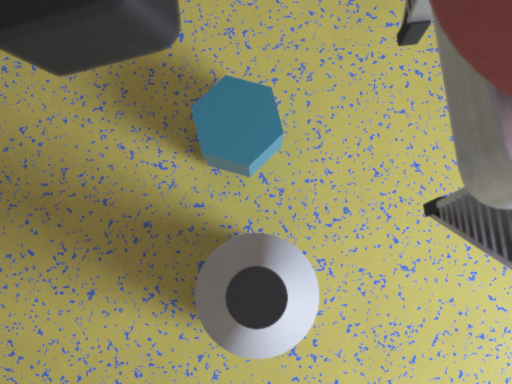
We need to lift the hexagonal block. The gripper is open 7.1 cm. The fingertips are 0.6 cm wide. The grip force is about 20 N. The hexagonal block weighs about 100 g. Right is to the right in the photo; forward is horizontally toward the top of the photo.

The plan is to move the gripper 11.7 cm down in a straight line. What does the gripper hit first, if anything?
Nothing
